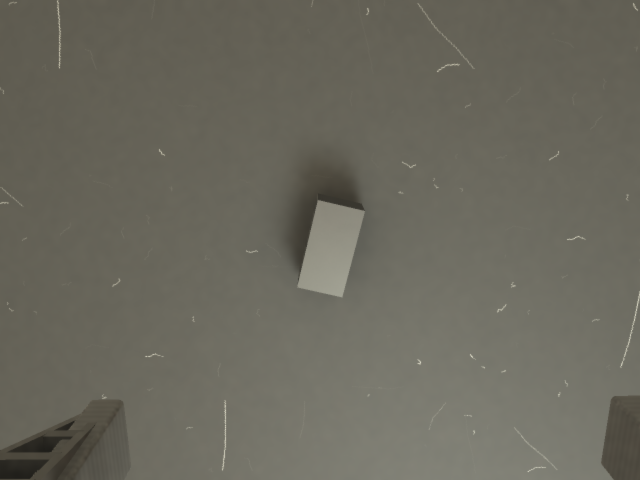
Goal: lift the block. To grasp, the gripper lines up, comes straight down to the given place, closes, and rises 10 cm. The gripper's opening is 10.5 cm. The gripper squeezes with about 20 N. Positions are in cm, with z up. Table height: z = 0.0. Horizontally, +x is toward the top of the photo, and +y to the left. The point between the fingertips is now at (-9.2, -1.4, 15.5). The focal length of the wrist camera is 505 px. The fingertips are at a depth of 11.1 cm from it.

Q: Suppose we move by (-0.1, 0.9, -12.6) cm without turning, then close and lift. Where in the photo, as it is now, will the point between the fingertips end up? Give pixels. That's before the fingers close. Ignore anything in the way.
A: (321, 263)

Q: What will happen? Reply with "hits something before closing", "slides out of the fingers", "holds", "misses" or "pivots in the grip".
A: misses

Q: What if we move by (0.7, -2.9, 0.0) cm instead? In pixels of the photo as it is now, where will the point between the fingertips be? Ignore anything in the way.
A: (499, 402)

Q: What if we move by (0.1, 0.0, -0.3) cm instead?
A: (365, 422)

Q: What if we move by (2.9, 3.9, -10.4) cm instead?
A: (249, 210)
